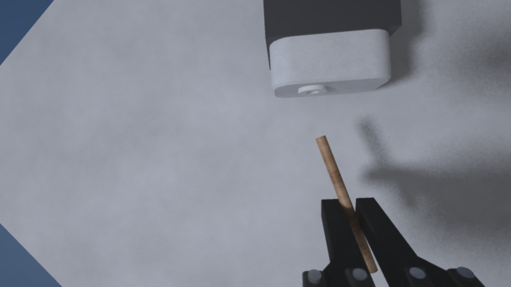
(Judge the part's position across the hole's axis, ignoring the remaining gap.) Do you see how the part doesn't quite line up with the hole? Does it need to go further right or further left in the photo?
It needs to go further left.
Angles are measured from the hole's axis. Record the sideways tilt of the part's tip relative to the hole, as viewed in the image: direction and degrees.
Left, 17°
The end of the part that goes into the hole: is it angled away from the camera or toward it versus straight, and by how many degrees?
Away from the camera, 5°
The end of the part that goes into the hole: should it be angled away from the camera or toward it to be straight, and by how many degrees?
Toward the camera, 5°
